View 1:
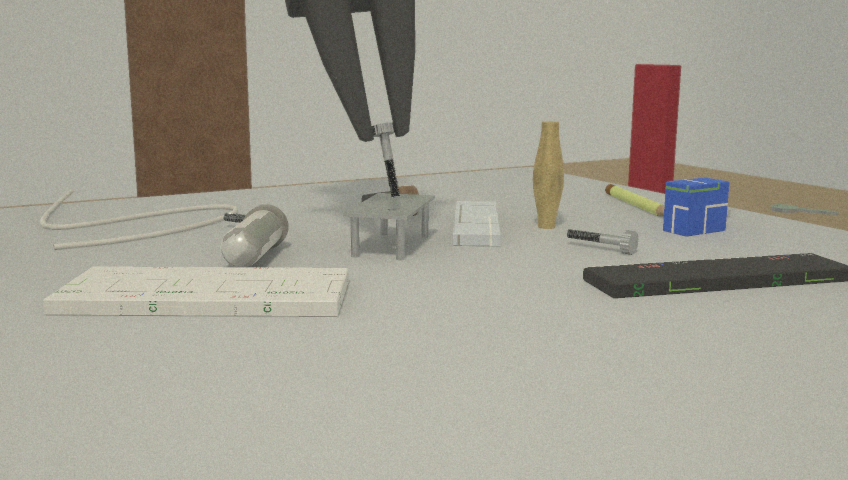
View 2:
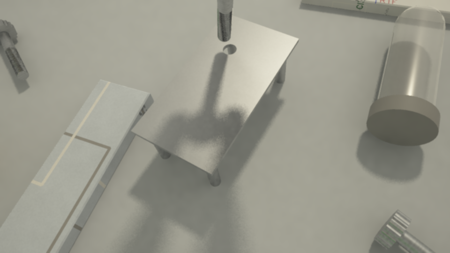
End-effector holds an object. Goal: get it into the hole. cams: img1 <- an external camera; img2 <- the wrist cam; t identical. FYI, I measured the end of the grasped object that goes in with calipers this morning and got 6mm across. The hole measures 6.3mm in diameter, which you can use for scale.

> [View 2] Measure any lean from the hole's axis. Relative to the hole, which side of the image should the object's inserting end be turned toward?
Right
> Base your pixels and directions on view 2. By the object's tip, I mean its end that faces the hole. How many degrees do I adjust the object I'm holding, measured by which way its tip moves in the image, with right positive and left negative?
5°
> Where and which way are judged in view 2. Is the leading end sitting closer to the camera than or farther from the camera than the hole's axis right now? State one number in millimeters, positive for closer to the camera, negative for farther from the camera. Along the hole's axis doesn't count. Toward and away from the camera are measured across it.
-1.1
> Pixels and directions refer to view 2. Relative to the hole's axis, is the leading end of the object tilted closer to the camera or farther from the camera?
Farther
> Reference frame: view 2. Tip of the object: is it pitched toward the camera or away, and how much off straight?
Away, 17°
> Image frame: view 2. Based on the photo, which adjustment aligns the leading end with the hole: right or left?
Right
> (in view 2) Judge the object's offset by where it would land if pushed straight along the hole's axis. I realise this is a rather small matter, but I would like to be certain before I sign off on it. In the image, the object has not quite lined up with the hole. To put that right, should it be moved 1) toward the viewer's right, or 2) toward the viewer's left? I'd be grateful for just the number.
1
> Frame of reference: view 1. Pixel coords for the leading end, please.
(395, 197)
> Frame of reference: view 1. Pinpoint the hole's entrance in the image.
(392, 209)
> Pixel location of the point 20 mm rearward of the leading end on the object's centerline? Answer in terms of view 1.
(389, 164)
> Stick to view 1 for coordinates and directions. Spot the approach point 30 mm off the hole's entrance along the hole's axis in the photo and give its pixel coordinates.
(392, 159)
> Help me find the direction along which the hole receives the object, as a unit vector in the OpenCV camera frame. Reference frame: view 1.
[-0.01, 0.98, 0.22]
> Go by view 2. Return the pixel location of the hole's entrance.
(229, 49)
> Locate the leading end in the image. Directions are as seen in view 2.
(224, 36)
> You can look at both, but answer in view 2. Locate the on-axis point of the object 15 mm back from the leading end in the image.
(224, 17)
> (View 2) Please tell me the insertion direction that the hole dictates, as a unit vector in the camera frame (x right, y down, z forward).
[0.09, 0.50, 0.86]
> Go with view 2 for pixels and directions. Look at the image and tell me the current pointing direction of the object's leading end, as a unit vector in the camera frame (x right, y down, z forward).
[-0.02, 0.23, 0.97]
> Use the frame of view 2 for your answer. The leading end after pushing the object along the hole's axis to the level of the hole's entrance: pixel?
(225, 47)
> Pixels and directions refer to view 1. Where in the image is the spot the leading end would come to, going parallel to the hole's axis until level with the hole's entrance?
(395, 209)
